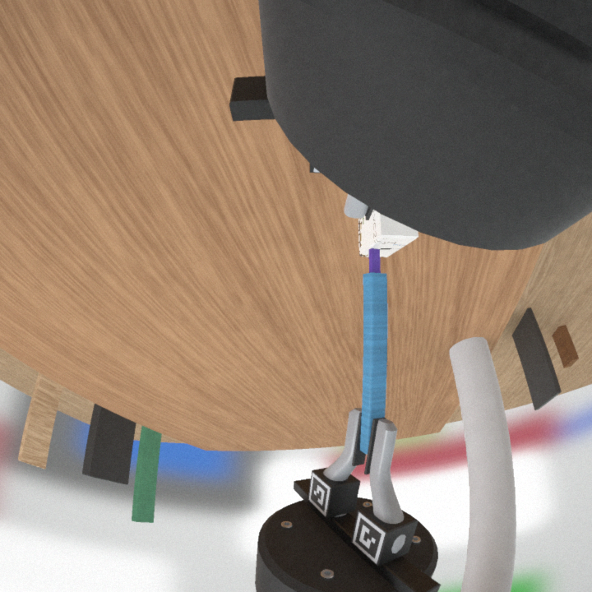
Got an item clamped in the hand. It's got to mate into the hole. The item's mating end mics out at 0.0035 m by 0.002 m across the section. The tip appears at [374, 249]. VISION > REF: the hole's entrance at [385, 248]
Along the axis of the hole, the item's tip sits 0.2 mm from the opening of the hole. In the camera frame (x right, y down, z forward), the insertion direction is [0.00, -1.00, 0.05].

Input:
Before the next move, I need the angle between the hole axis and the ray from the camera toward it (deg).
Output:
79 deg
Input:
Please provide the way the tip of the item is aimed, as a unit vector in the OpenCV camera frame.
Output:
[0.00, -1.00, 0.05]
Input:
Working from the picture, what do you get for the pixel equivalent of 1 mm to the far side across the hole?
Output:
0.5
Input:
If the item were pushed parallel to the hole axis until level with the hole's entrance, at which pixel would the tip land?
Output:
[374, 248]
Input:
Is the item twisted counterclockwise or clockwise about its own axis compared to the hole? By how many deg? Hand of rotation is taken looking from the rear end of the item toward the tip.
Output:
Can't tell exactly from this view: somewhere between 29 deg clockwise and 20 deg counterclockwise. I'd look again from closer, or from another side.
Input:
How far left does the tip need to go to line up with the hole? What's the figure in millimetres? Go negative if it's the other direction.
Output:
-4.1
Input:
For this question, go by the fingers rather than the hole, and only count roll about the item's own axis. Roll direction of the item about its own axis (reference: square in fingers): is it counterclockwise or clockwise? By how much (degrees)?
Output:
Can't tell exactly from this view: probably between 20 deg clockwise and 29 deg counterclockwise. A closer look or another angle would help.
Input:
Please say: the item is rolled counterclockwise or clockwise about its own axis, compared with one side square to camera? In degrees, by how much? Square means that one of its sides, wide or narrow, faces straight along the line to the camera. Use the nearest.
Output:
Unclear from this view: somewhere between 53 deg clockwise and 4 deg clockwise. I'd look again from closer, or from another side.
